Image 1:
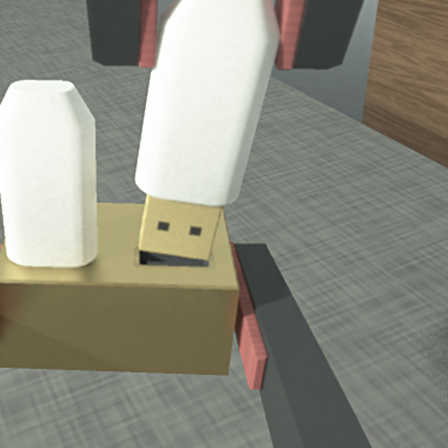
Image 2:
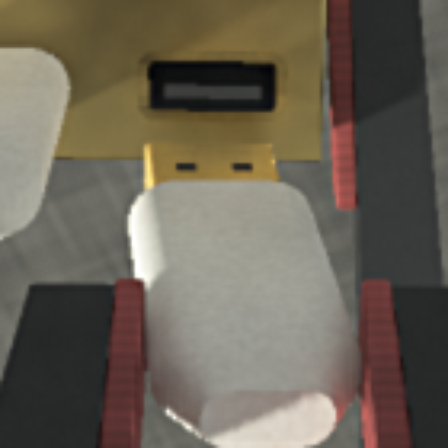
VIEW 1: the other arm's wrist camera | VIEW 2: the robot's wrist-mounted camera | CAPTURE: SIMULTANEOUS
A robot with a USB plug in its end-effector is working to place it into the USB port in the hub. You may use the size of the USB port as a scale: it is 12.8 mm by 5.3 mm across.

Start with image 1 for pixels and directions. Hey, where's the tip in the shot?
(174, 247)
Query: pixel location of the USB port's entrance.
(173, 257)
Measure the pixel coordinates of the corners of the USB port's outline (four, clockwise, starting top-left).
(139, 248), (207, 250), (209, 267), (138, 265)
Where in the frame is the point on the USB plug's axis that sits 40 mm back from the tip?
(222, 17)
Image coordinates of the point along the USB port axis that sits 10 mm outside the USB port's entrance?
(176, 211)
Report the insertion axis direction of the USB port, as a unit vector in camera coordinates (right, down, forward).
[0.00, 0.86, 0.51]
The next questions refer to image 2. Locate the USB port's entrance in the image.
(212, 86)
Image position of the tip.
(207, 163)
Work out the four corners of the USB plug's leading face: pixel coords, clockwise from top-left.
(146, 141), (269, 143), (266, 184), (144, 184)
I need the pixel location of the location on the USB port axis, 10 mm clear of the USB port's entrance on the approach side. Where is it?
(211, 122)
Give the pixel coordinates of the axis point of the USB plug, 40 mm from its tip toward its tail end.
(259, 384)
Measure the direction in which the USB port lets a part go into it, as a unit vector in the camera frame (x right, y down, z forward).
[-0.01, -0.36, 0.93]
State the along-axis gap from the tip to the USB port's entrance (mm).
6.3 mm
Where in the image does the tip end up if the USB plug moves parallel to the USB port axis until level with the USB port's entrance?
(207, 139)
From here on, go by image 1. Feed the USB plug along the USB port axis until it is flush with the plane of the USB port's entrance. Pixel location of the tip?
(172, 276)
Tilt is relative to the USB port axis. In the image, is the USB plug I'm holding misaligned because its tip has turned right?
No
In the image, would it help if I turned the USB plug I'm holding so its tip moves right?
Yes
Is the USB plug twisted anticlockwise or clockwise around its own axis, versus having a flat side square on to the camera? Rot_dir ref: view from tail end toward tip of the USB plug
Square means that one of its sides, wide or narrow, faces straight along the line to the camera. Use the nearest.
anticlockwise
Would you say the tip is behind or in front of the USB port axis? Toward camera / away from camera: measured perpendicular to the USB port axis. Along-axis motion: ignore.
in front
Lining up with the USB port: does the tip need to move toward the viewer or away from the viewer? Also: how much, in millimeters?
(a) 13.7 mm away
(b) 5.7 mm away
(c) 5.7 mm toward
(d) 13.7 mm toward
b
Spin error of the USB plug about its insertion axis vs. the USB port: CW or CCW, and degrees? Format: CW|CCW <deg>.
CW 3
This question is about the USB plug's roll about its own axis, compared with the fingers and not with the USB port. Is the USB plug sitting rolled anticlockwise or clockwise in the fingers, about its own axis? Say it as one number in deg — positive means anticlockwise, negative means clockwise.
-3
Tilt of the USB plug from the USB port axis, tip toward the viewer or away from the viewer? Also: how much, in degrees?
away, 2°
